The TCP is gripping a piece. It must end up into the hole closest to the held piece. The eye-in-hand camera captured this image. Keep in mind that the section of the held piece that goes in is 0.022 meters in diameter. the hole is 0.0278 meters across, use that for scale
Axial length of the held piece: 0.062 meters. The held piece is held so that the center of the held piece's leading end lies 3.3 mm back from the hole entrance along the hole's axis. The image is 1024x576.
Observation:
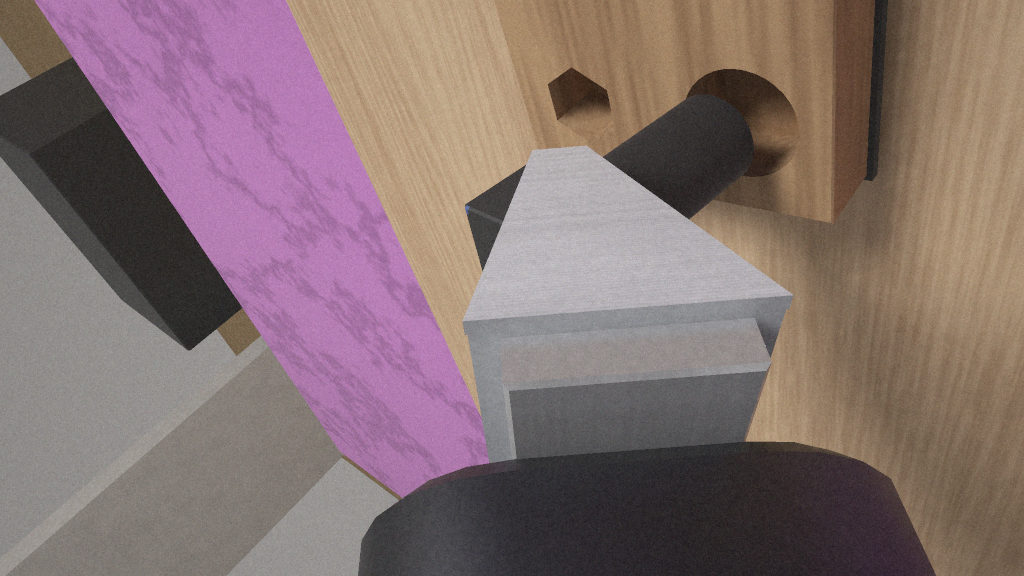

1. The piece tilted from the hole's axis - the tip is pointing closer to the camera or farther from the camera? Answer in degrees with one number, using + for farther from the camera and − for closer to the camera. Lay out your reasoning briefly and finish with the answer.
Tip at [711, 139]
20 mm back along its center line: [657, 179]
If it were straight, that would be at [666, 188]
The difference has a component of 0.3 px closer to the camera
At about 3.16 px/mm, that's 0.3 / 3.16 = 0.1 mm
Its tail end leans asin(0.1 / 20) = 0° that way
=> 0
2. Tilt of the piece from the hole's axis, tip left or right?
Right
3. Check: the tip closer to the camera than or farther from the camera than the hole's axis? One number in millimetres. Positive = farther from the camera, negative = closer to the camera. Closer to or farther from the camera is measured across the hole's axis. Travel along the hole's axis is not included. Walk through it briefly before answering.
Tip at [711, 139], hole at [738, 125]
Gap along the axis ≈ 3.3 mm
Pushed straight in, it lands at [717, 131]
Its miss has a component of 18.5 px farther from the camera
Scale that way ≈ 3.46 px/mm
Offset = 18.5 / 3.46 = 5.3 mm
=> +5.3
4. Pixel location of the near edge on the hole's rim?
[774, 85]
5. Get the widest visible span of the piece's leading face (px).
95
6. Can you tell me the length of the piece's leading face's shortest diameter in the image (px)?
73
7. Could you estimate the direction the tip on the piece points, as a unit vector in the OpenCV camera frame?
[0.71, -0.54, 0.45]
